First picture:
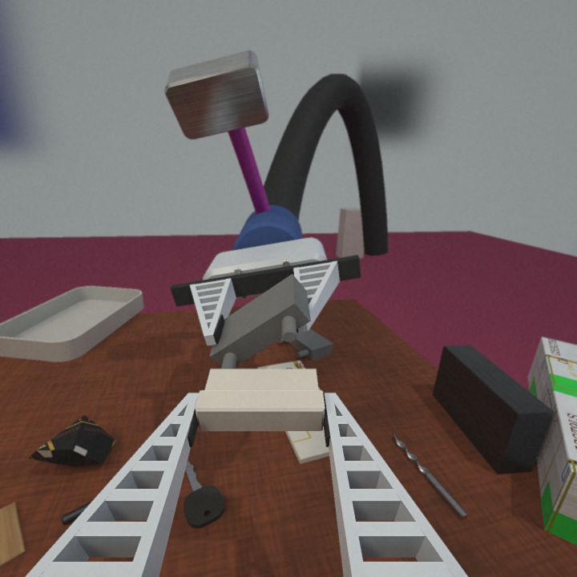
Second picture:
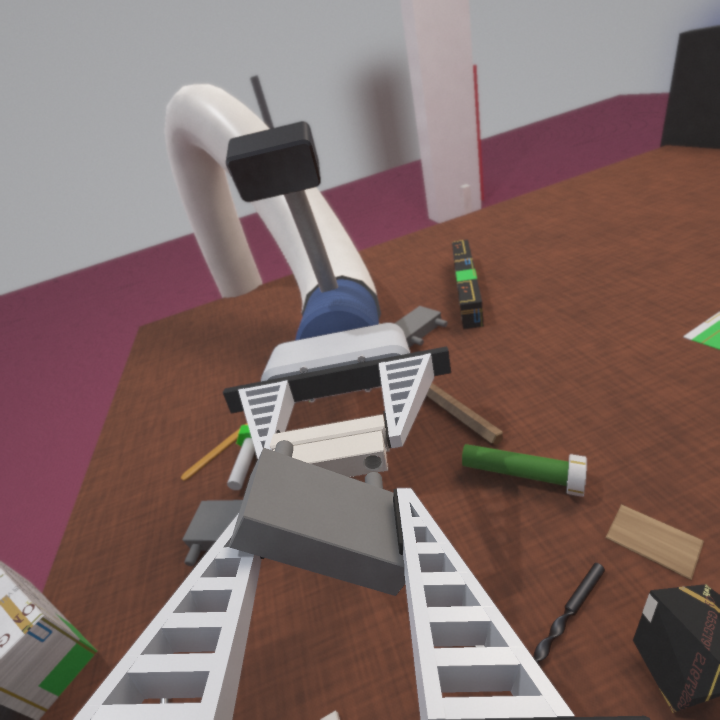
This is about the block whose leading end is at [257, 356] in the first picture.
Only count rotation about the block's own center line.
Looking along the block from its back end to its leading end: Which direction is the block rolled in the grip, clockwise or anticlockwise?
Clockwise

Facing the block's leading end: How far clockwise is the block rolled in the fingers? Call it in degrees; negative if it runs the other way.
-27

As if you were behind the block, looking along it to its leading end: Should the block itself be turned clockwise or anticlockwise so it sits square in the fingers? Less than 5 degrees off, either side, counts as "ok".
Anticlockwise

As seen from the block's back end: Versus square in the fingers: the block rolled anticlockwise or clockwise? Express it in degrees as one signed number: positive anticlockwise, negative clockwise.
-27
